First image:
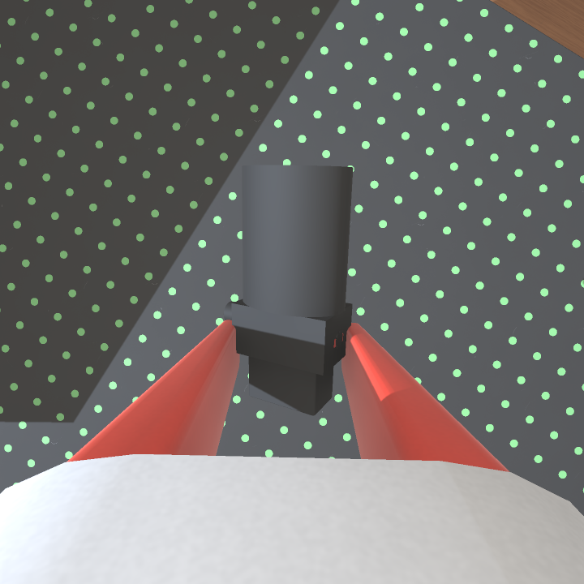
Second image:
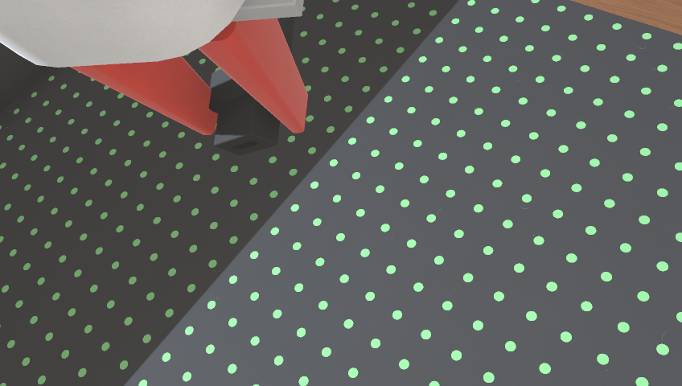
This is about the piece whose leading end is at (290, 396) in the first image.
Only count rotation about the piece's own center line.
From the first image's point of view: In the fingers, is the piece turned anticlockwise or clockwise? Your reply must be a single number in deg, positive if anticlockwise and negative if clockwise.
-29
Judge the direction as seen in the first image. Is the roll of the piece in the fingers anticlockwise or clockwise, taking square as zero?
Clockwise
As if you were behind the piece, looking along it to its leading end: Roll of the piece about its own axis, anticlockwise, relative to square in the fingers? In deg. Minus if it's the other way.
-29
